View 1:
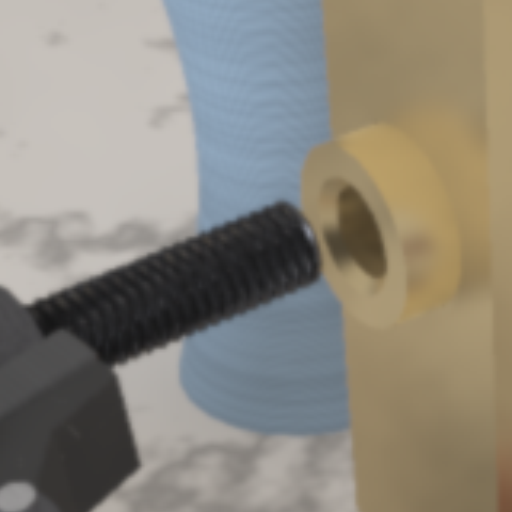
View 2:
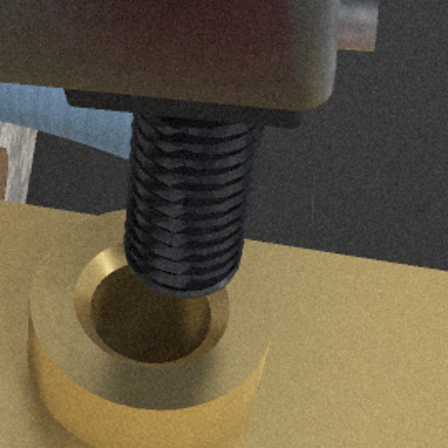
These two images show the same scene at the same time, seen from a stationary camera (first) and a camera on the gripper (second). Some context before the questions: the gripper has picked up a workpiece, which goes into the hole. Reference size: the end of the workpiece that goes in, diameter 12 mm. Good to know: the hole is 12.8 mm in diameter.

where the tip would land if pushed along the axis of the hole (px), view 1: [351, 222]

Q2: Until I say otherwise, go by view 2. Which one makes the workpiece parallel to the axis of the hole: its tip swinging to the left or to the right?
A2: left
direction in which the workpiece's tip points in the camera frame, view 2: [-0.06, 0.79, 0.61]

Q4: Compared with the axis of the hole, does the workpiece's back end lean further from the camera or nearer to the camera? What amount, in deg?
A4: nearer, 1°

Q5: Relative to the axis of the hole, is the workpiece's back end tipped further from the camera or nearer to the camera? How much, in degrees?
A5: nearer, 1°
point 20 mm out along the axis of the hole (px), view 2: [173, 164]
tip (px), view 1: [298, 241]
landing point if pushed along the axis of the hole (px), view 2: [173, 303]
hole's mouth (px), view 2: [152, 300]
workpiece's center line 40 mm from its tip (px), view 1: [22, 356]
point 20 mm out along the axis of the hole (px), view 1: [219, 286]
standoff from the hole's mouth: 8 mm
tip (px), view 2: [182, 253]
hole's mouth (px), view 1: [352, 236]
